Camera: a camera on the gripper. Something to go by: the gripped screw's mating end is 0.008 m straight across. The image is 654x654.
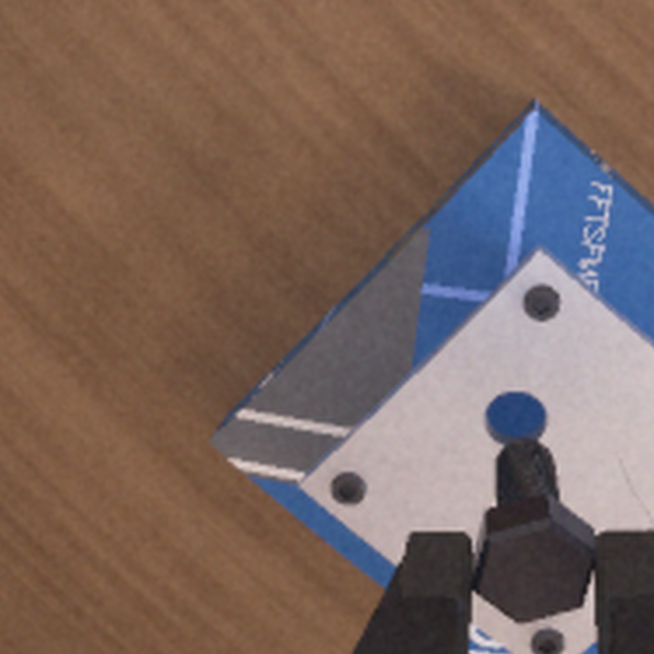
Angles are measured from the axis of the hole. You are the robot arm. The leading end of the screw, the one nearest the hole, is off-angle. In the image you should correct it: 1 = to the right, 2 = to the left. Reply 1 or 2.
1

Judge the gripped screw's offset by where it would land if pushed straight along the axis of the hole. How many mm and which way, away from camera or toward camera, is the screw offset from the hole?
2.4 mm toward the camera.

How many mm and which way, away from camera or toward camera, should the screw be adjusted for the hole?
2.4 mm away from the camera.

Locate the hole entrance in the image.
(515, 419)

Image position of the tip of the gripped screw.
(524, 464)

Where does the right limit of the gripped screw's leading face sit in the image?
(554, 464)

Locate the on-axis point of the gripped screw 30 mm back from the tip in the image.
(534, 575)

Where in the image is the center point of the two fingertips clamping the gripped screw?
(533, 572)

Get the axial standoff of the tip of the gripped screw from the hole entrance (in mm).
21.4 mm

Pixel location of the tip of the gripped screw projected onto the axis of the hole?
(513, 480)

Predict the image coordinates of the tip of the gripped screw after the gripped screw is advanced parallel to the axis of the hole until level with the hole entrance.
(525, 405)
